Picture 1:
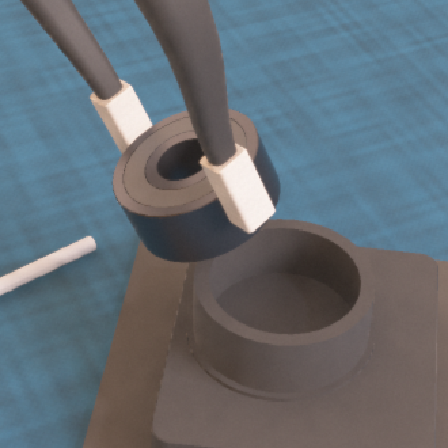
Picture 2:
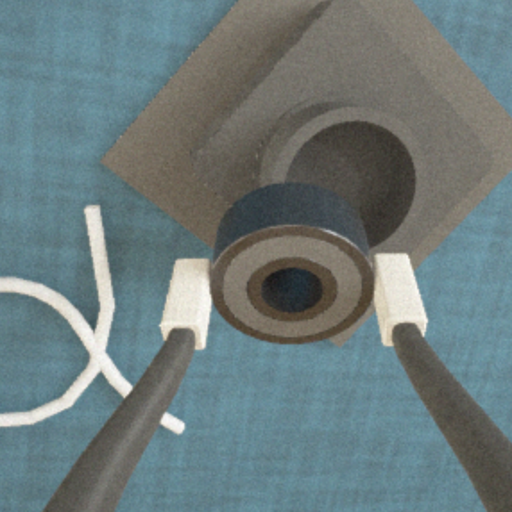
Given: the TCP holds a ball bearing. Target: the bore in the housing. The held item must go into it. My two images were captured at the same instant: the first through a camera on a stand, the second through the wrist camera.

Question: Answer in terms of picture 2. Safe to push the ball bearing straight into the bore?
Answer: No. Swing the ball bearing's back end 10.5° right and 19.1° up in the image, pivoting on its leading end. Move the ball bearing 23.3 mm right and 10.9 mm up in the image. Then slide it straight in.
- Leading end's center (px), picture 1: [208, 205]
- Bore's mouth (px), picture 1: [285, 278]
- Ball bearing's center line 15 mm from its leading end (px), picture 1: [189, 168]
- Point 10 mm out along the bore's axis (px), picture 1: [287, 253]
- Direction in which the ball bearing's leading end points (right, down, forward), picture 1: [0.27, 0.67, 0.69]
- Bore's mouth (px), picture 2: [351, 189]
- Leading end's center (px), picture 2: [290, 244]
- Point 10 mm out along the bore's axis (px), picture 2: [361, 198]
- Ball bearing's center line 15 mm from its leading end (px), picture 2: [291, 281]
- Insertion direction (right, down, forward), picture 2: [-0.19, -0.29, 0.94]
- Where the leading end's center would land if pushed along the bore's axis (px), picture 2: [279, 226]
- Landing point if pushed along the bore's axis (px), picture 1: [208, 248]
